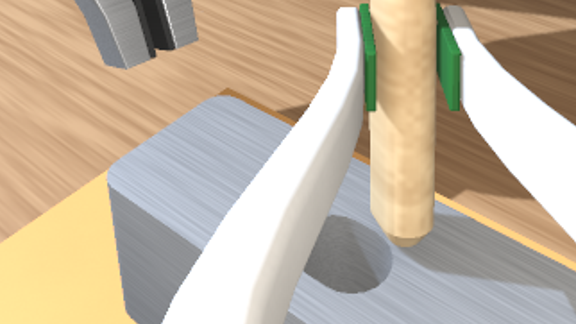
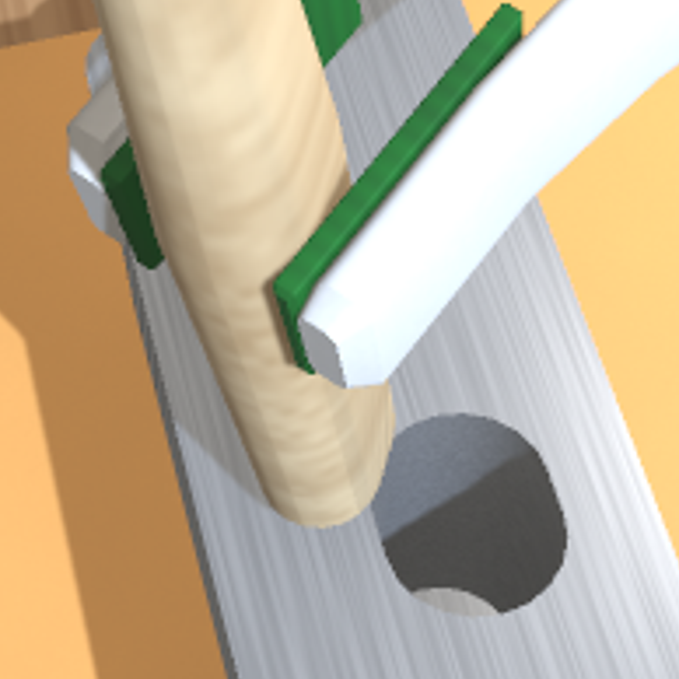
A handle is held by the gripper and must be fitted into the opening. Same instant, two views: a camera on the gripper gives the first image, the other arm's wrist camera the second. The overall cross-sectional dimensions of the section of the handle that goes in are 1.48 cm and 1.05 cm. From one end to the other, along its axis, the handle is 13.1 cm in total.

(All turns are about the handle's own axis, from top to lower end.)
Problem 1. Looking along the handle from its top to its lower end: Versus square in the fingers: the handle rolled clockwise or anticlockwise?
Anticlockwise
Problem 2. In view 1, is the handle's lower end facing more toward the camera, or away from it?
Away
